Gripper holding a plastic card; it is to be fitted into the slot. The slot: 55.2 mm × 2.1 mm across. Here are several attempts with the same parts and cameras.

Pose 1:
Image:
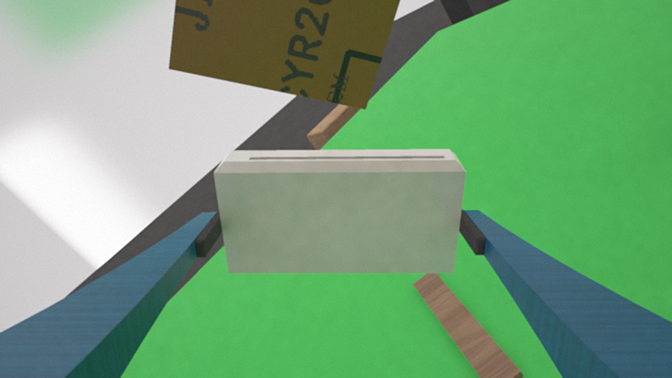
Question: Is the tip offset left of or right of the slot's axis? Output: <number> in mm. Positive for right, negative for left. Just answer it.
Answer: -19.2
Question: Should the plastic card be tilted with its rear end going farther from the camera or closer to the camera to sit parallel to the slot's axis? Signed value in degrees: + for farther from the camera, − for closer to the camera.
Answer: 3

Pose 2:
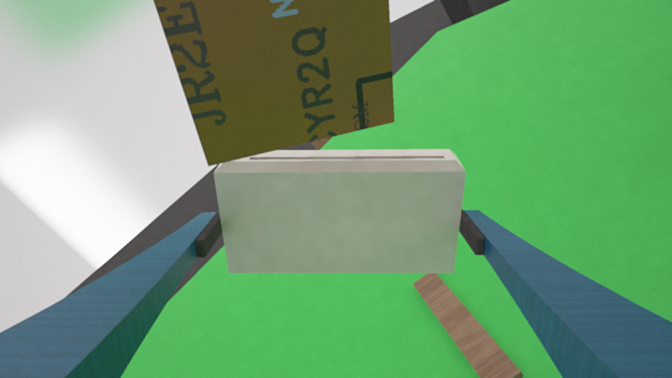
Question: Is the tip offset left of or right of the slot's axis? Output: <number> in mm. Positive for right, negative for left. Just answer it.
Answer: -11.7
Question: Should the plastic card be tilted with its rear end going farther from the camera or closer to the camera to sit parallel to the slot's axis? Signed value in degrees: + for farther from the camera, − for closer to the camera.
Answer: 9
